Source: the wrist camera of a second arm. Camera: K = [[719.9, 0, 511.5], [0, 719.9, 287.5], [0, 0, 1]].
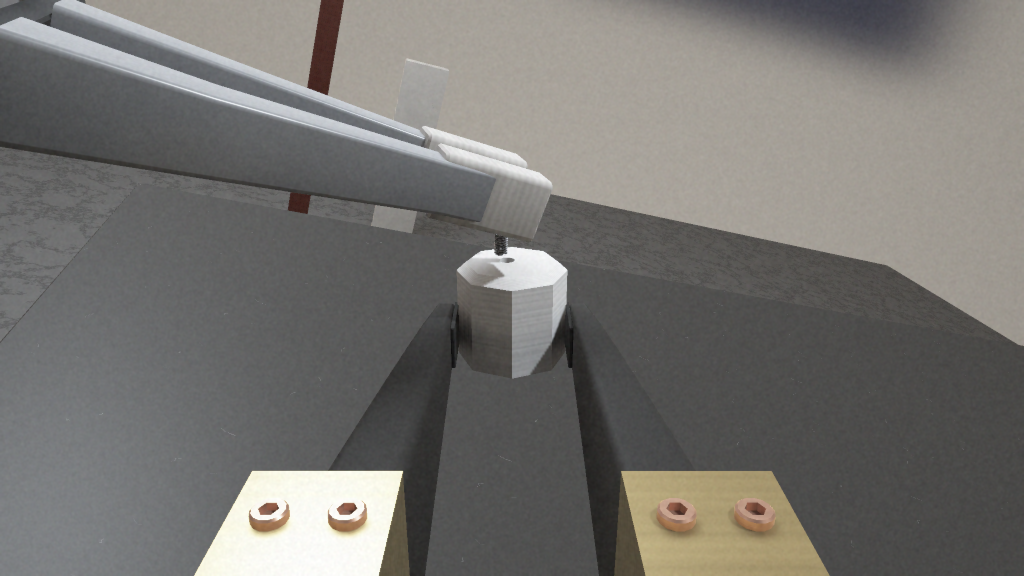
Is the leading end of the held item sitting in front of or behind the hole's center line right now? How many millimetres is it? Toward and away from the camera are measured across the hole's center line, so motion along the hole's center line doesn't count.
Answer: in front, 0.3 mm
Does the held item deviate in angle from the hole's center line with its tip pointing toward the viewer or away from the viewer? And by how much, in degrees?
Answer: away, 4°
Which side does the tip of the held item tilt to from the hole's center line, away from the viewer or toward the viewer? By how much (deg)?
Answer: away, 4°
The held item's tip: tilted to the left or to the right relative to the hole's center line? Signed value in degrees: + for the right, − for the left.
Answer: -2
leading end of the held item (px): [500, 253]
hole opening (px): [506, 260]
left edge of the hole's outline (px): [498, 260]
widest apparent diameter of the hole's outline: 16 px
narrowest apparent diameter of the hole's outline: 5 px
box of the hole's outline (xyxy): [498, 257, 514, 262]
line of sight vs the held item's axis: 67°
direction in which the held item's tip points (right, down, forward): [-0.03, 0.90, 0.44]
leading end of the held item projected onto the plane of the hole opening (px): [500, 260]
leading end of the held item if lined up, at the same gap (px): [506, 253]
